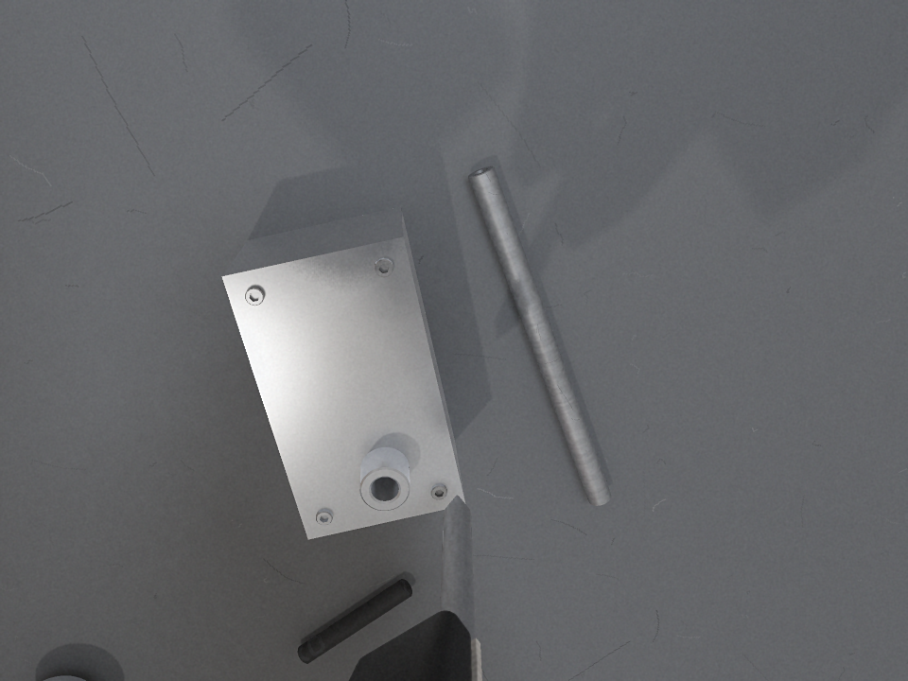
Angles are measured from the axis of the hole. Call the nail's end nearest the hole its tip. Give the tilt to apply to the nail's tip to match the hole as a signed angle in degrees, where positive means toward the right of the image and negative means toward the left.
-4°
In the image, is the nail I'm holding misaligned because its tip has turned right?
Yes
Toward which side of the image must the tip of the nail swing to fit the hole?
Left
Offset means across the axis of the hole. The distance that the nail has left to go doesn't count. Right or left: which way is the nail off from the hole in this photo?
It's off to the right.
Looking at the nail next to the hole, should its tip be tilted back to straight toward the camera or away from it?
Its tip should be tilted back toward the camera.
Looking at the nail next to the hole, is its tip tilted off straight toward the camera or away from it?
Its tip is tilted off away from the camera.
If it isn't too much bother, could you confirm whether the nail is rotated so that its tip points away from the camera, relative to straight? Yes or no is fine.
Yes
